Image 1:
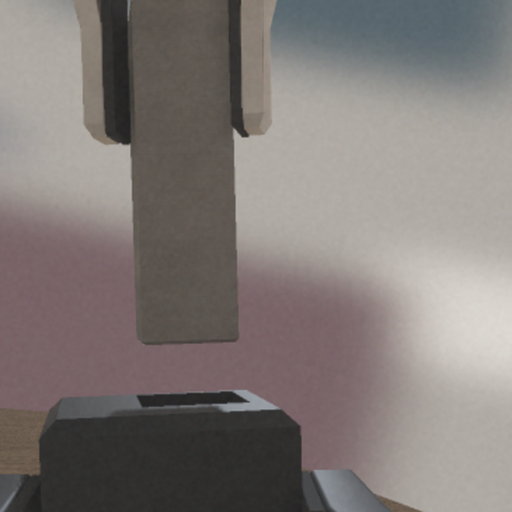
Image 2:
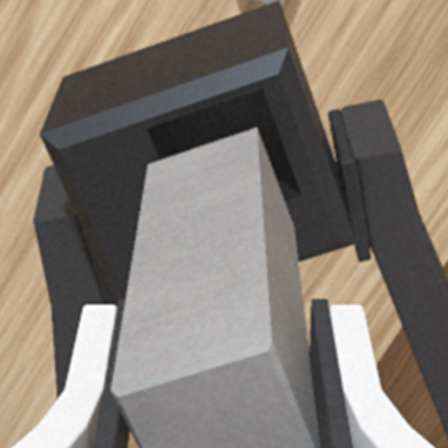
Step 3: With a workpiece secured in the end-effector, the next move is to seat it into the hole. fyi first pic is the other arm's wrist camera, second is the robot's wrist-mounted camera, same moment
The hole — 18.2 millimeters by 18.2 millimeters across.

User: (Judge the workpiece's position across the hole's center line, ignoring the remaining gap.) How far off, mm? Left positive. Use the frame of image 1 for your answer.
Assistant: 0.6 mm
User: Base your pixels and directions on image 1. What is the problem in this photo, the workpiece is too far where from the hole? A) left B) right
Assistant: A
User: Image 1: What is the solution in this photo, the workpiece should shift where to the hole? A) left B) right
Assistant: B
